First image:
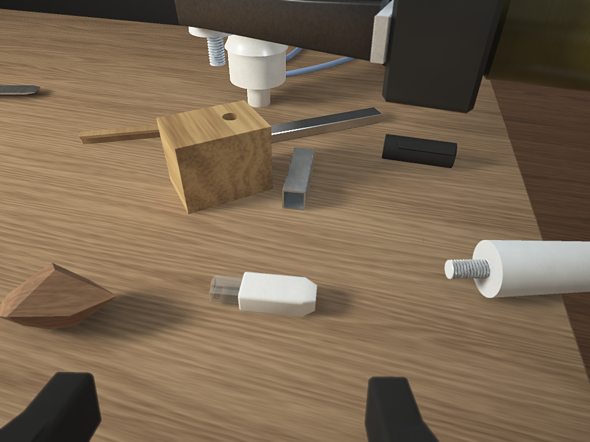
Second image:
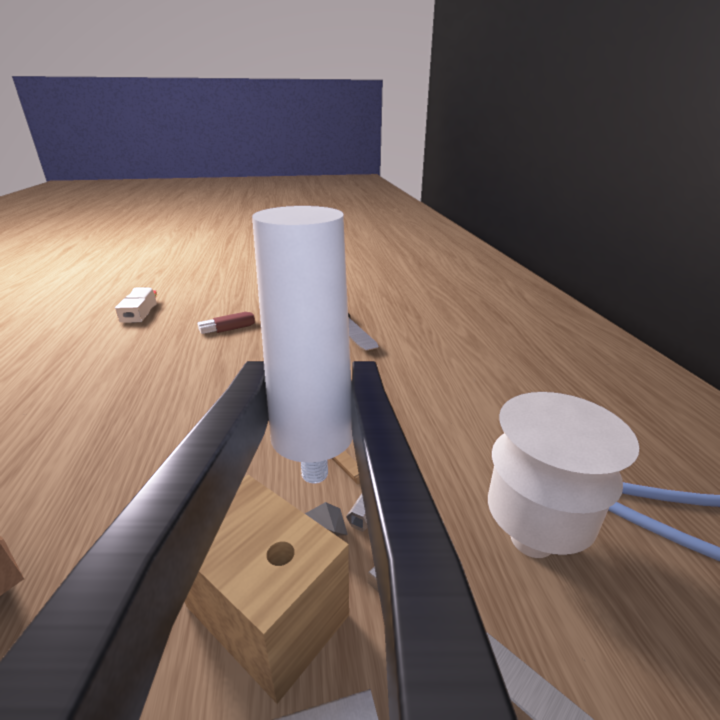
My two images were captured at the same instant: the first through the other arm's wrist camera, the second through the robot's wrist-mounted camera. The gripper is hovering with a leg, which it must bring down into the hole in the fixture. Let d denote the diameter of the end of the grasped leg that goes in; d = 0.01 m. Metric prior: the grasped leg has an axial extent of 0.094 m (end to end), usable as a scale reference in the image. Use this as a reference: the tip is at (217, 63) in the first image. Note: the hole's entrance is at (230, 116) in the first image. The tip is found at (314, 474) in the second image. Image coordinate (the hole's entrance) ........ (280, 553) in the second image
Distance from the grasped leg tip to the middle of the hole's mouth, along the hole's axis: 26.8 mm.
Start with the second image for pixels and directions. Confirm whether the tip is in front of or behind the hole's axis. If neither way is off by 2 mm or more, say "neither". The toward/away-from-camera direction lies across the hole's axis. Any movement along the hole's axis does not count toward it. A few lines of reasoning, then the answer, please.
The second image: tip at (314, 474), hole at (280, 553)
The first image: tip at (217, 63), hole at (230, 116)
Let g be the gap along the axis, d the offset away from the second image's camera, and s the offset to the right in the second image
s ≈ 15.5 mm
In the second image it looks 24.2 mm out along the axis: 0.61 g + 0.79 d - 0.06 s = 24.2
In the first image it looks 32.2 mm out along the axis: 0.9 g + 0.16 d + 0.41 s = 32.2
Solving: g = 26.7 mm, d = 11.2 mm
Final answer: behind
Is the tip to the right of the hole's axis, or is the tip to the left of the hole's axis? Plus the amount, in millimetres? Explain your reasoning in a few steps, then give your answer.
Tip at (314, 474), hole at (280, 553)
Gap along the axis ≈ 26.8 mm
Pushed straight in, it lands at (318, 523)
Its miss has a component of 40.3 px to the right
Scale that way ≈ 2.6 px/mm
Offset = 40.3 / 2.6 = 15.5 mm
Final answer: right, 15.5 mm
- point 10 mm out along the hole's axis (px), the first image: (229, 101)
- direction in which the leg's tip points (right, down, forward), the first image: [-0.02, 0.76, 0.65]
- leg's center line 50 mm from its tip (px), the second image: (307, 358)
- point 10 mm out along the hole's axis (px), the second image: (278, 535)
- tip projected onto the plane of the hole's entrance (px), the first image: (222, 104)
